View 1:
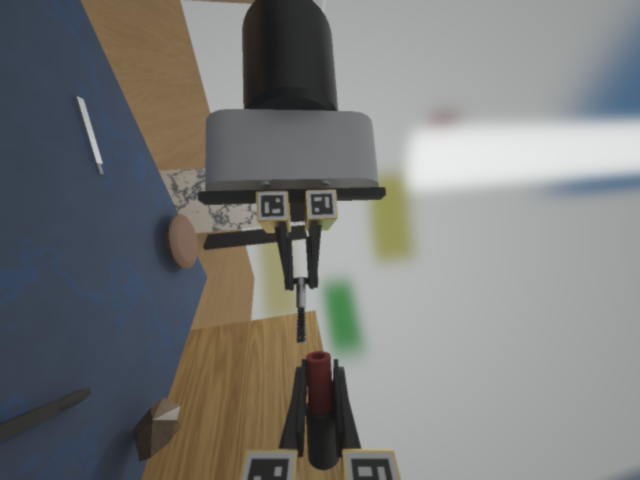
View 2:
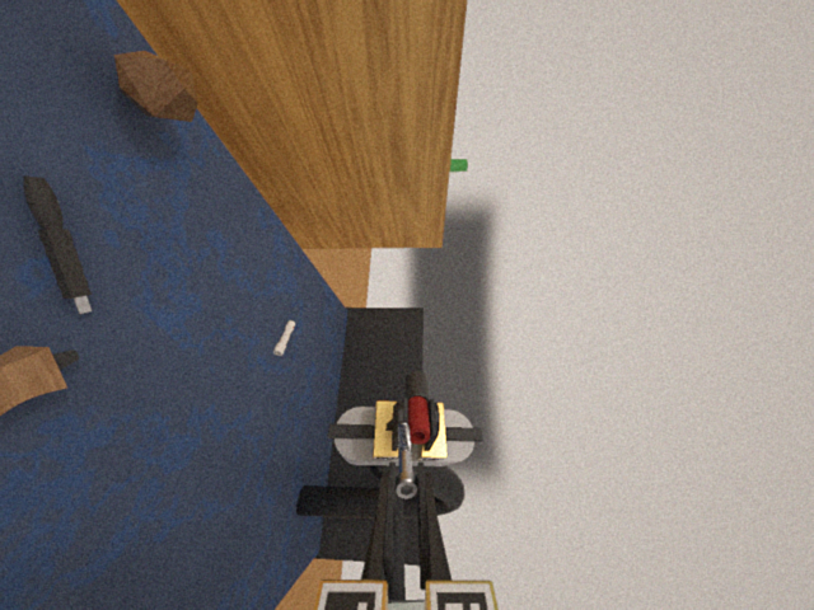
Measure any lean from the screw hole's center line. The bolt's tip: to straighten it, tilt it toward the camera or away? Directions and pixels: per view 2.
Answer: Toward, by 11°.
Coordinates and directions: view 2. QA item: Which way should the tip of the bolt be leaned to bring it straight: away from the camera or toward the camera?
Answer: The tip should be leaned 11° toward the camera.
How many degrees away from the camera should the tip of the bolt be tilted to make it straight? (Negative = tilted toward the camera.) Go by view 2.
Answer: -11°
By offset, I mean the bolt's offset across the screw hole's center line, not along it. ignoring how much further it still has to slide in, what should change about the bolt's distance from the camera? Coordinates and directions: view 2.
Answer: make it farther
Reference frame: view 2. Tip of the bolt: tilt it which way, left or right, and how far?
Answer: 3° to the right
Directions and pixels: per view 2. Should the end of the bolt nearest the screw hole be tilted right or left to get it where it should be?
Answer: right
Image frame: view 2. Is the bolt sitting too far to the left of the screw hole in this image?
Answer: Yes
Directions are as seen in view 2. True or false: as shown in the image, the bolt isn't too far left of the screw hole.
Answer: False
